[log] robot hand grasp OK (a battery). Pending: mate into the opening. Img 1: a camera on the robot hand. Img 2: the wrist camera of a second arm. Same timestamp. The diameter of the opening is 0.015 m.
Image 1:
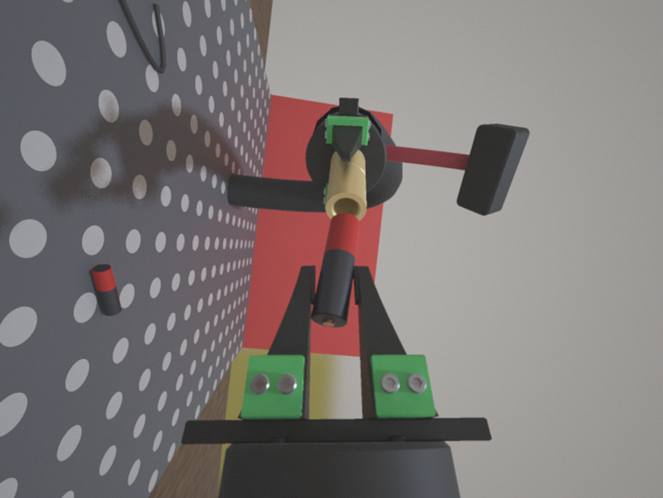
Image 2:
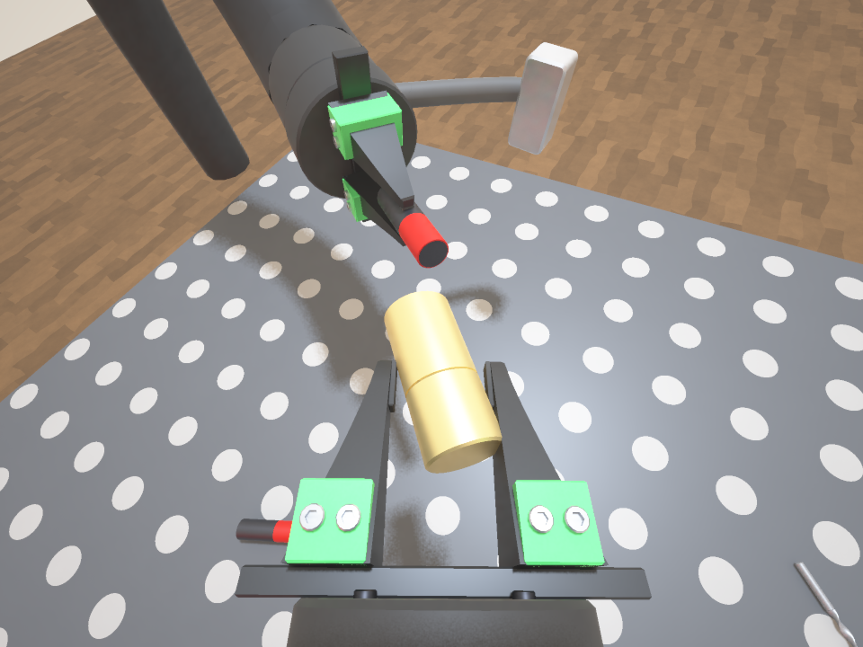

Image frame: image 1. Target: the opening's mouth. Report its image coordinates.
(345, 209)
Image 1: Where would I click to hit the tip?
(345, 222)
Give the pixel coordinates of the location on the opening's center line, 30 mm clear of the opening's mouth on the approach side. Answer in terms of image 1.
(344, 246)
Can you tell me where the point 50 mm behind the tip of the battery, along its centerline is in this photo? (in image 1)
(328, 321)
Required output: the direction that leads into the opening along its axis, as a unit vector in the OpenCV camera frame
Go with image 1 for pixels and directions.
[0.06, -0.73, 0.68]
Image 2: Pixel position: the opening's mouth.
(416, 313)
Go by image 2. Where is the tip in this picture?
(433, 254)
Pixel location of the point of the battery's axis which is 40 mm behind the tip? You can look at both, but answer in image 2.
(398, 205)
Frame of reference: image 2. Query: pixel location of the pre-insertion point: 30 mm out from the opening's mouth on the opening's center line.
(397, 256)
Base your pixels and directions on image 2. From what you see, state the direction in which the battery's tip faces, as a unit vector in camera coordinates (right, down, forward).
[0.41, 0.68, -0.60]
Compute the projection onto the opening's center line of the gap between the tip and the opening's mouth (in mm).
28 mm
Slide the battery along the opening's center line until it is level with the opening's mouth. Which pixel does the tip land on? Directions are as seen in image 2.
(455, 305)
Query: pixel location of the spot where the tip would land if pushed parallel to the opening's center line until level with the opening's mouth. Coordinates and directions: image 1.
(346, 188)
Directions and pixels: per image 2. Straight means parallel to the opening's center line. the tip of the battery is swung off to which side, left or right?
right
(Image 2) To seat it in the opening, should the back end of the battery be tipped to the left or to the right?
right
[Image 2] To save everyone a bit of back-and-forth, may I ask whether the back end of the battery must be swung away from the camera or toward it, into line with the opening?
Toward
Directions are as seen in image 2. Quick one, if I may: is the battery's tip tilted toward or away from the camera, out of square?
Toward
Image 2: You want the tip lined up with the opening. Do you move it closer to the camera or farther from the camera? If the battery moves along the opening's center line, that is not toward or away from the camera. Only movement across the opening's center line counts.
Closer
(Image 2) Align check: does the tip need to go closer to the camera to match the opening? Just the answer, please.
Yes
